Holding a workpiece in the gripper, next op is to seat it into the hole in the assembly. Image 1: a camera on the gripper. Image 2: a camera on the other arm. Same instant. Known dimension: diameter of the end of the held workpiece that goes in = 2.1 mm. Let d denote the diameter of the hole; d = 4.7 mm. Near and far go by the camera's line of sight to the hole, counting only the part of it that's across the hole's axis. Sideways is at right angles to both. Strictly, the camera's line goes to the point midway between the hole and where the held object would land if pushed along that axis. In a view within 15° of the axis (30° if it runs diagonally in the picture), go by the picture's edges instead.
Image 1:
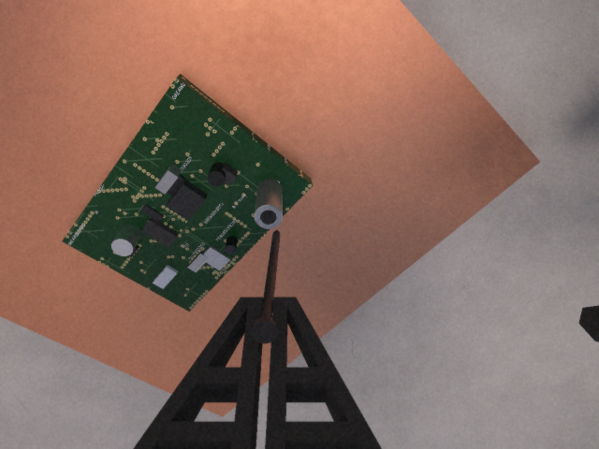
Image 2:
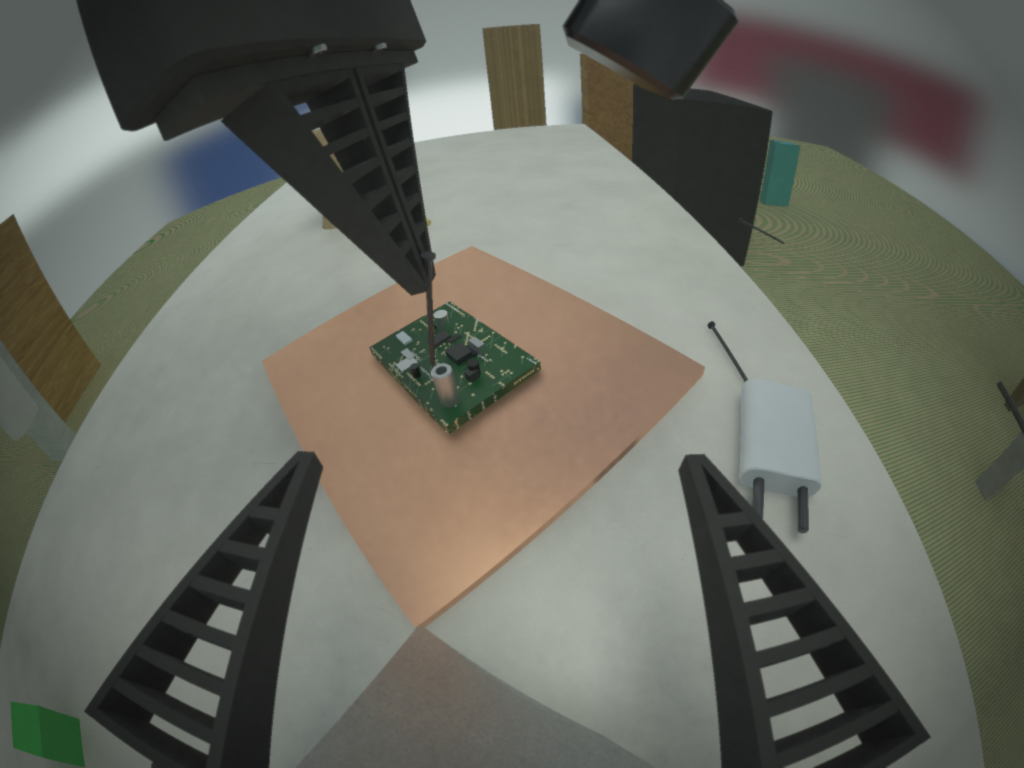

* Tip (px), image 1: (277, 229)
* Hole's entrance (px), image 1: (268, 217)
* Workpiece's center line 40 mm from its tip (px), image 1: (267, 311)
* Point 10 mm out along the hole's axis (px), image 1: (267, 237)
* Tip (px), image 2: (432, 367)
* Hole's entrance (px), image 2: (441, 370)
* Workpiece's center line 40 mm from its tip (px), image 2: (428, 273)
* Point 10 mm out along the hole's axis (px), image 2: (435, 350)
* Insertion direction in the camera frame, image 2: [0.08, 0.69, 0.72]
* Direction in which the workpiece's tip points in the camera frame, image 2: [-0.11, 0.70, 0.70]
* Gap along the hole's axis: 3.7 mm
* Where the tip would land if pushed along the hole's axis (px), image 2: (435, 374)
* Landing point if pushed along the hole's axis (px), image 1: (277, 223)
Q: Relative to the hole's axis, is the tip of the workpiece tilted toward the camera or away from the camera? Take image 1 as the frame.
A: Away
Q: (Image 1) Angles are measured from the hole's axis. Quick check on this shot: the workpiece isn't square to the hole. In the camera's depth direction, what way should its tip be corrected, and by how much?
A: Toward the camera, 10°
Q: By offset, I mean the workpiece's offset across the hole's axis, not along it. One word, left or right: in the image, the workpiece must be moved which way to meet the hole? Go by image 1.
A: left
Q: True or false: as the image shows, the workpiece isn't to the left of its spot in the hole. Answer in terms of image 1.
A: True
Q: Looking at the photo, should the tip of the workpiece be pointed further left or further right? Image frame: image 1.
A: It should be pointed further left.
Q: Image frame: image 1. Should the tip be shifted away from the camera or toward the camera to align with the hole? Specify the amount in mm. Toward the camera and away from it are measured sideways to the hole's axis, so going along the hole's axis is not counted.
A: Toward, 1.7 mm
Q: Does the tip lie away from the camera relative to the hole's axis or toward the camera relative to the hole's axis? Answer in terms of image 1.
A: Away
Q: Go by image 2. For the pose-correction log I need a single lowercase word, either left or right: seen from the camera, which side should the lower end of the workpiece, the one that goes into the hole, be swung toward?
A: right
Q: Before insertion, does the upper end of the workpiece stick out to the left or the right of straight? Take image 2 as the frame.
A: right
